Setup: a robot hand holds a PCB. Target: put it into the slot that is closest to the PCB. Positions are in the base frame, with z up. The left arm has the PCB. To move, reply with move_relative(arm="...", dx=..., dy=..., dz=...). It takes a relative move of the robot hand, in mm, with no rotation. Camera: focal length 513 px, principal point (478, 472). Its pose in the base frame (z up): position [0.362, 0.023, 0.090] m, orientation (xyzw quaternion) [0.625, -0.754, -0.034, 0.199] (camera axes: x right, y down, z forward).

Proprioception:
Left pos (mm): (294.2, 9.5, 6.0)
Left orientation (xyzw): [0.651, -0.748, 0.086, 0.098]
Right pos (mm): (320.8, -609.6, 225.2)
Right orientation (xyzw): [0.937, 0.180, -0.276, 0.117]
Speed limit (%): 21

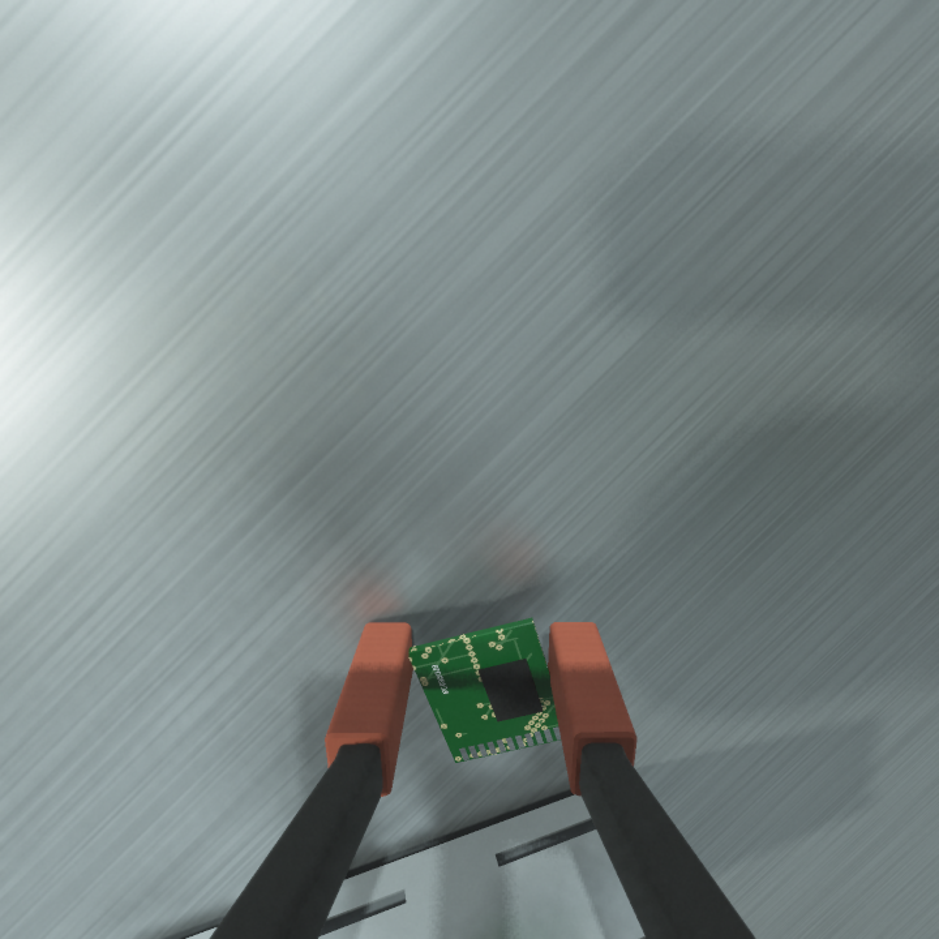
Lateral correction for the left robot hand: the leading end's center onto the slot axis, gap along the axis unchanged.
move_relative(arm="left", dx=0.0, dy=-5.5, dz=0.3)
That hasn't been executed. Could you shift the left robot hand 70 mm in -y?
move_relative(arm="left", dx=0.0, dy=-70.0, dz=0.0)
